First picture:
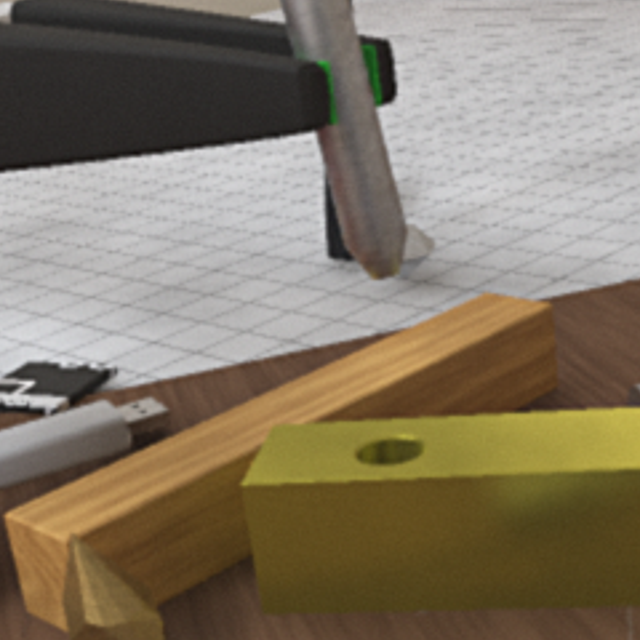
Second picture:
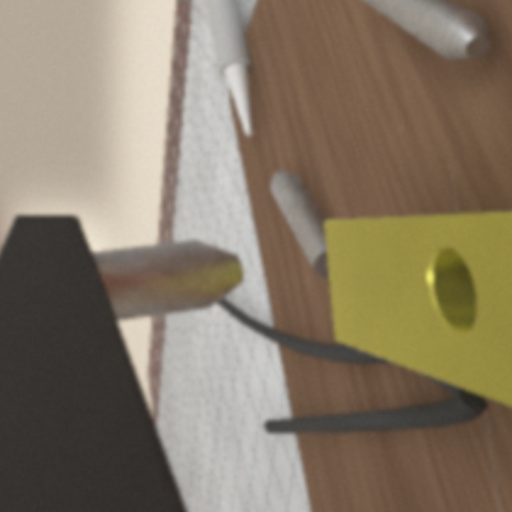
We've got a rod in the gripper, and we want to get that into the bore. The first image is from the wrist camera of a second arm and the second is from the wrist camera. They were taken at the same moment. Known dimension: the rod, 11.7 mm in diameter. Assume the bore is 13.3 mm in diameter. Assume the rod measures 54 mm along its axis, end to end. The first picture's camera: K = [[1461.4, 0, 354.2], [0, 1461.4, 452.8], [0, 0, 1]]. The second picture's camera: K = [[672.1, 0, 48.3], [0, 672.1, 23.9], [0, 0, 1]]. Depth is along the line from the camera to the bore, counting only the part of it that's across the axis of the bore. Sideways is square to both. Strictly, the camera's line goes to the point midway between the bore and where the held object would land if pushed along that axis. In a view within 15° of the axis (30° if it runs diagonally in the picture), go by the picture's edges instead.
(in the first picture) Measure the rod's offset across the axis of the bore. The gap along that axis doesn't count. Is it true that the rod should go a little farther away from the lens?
Yes
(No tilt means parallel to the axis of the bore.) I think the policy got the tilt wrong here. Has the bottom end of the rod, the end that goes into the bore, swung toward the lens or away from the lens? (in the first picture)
toward
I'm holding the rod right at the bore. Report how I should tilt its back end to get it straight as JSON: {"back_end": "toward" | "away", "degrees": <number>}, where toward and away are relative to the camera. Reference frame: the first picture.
{"back_end": "toward", "degrees": 9}
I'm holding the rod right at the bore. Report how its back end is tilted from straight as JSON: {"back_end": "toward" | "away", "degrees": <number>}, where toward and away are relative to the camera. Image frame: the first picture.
{"back_end": "away", "degrees": 9}
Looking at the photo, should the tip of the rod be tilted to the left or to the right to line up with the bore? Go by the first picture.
To the left.
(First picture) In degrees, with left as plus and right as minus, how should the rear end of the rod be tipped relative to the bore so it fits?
-8°
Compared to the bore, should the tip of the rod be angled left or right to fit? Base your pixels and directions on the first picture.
Left.
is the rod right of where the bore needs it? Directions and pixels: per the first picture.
yes
